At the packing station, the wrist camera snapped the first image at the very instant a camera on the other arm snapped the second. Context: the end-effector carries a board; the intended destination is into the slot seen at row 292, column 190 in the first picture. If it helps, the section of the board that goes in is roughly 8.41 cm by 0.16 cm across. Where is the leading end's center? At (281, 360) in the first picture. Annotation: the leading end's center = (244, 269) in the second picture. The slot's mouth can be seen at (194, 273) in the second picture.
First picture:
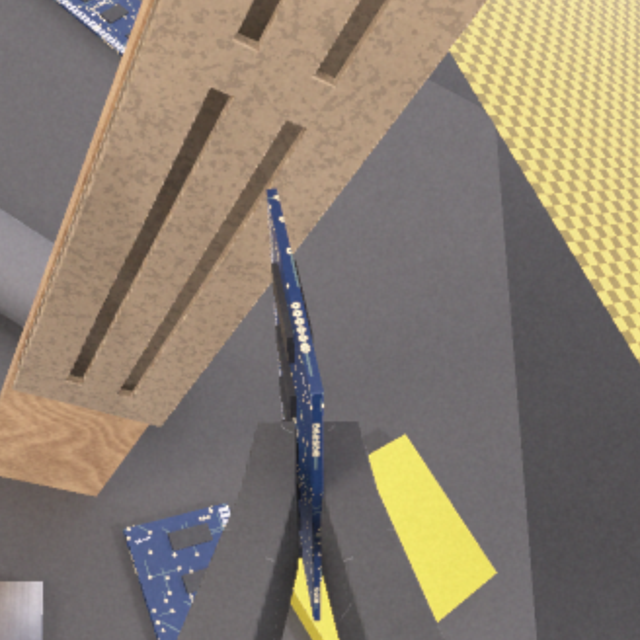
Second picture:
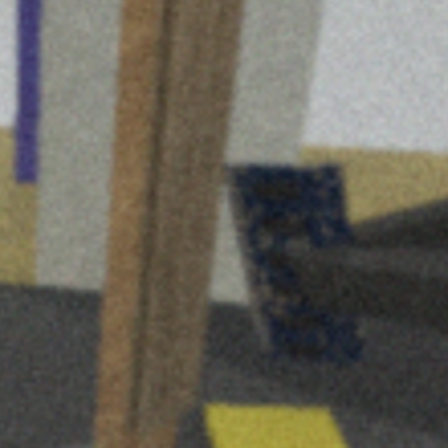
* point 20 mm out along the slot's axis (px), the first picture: (179, 384)
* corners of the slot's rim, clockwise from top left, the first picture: (284, 123), (305, 132), (131, 397), (117, 393)
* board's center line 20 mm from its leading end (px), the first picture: (299, 450)
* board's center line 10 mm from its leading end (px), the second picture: (272, 271)
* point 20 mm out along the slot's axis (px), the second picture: (248, 287)
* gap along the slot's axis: 7.5 mm
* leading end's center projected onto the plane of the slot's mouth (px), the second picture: (224, 264)
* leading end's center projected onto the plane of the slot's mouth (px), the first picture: (283, 328)
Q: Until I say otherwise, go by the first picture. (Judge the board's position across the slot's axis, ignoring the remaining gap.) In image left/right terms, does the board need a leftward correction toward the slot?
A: Yes
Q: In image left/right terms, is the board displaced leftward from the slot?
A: No
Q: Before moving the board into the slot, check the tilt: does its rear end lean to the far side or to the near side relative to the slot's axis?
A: near side
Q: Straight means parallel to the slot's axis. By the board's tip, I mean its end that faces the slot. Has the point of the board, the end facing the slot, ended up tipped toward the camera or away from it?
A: Away from it
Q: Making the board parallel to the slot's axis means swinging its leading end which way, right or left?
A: right
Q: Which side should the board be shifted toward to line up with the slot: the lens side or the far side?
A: the lens side
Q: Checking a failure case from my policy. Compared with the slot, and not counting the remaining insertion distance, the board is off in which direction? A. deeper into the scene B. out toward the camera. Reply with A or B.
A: A
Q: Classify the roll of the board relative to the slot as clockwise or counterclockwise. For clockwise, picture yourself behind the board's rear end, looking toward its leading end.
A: counterclockwise
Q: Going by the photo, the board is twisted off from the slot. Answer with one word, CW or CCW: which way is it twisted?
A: CCW
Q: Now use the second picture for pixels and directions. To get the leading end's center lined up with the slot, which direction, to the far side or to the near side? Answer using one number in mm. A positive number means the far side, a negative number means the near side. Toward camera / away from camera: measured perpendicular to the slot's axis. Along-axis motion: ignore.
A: -19.3
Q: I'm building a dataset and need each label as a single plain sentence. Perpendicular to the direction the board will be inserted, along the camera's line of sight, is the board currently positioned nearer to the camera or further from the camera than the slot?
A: It is positioned further from the camera.
